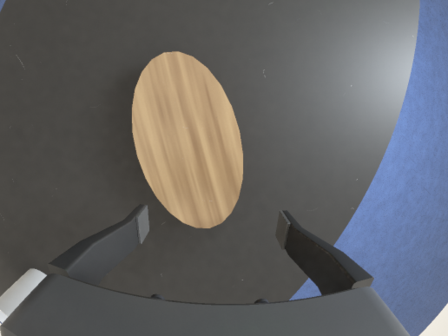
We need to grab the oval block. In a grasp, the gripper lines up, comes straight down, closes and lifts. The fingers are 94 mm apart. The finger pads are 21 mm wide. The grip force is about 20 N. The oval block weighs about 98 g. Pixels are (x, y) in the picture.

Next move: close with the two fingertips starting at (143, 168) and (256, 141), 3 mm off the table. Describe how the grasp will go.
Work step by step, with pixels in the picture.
Way in: clear.
The fingers overlap it by 18 mm from their tips.
Width at the pads: 74 mm
Once gripped, the pads press on it about 5° from head-on.
Weight: about 98 g
Center of mass: (188, 142), 13 mm horizontally from the middle of where it's gripped
The pads can hold that.
Answer: It's held firmly, and lifts cleanly.
